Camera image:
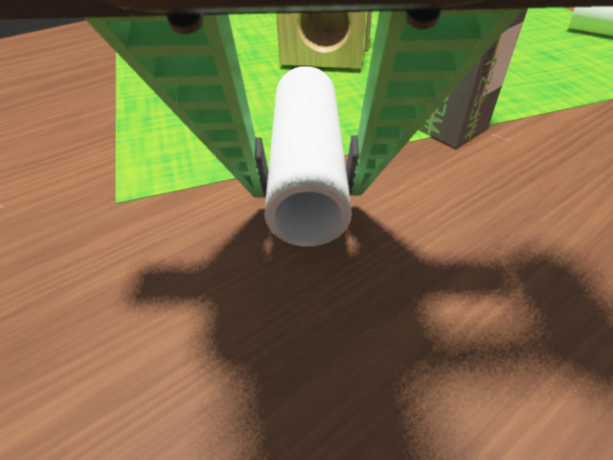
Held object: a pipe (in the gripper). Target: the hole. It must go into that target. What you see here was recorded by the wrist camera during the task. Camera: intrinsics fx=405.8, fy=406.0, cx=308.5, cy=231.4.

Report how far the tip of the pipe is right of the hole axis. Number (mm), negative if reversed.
3.5

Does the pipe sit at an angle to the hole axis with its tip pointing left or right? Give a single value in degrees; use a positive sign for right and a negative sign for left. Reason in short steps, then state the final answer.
Tip at [305, 96]
50 mm back along its center line: [307, 162]
If it were straight, that would be at [282, 163]
The difference has a component of 22.5 px right
At about 2.89 px/mm, that's 22.5 / 2.89 = 7.8 mm
Its back end leans asin(7.8 / 50) = 9° that way, so its tip points left
Final answer: -9

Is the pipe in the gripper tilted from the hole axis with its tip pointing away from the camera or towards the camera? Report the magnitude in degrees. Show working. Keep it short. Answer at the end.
Tip at [305, 96]
50 mm back along its center line: [307, 162]
If it were straight, that would be at [282, 163]
The difference has a component of 8.6 px towards the camera
At about 2.33 px/mm, that's 8.6 / 2.33 = 3.7 mm
Its back end leans asin(3.7 / 50) = 4° that way, so its tip points away from the camera
Final answer: away, 4°

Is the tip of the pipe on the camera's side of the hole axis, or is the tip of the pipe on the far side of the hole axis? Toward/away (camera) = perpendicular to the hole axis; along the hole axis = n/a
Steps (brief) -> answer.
Tip at [305, 96], hole at [324, 24]
Gap along the axis ≈ 64.1 mm
Pushed straight in, it lands at [324, 41]
Its miss has a component of 15.9 px away from the camera
Scale that way ≈ 1.93 px/mm
Offset = 15.9 / 1.93 = 8.2 mm
Final answer: far side

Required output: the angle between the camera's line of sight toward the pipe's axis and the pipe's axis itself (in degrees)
26°

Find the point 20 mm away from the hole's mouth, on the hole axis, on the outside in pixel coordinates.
[318, 37]

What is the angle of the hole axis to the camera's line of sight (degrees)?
19°

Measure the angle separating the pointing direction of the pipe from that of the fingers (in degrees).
64°

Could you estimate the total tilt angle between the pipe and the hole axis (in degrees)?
10°
